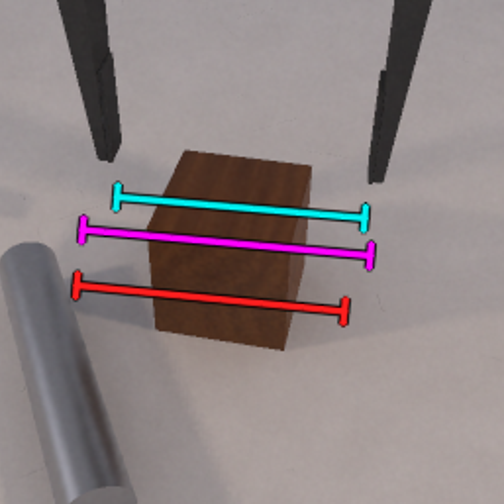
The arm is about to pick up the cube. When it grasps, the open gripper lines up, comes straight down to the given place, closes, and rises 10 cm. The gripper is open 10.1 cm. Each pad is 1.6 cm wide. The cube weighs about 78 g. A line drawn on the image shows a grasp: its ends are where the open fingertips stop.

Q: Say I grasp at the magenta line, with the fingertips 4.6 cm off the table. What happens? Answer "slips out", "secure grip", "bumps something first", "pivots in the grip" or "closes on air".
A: secure grip
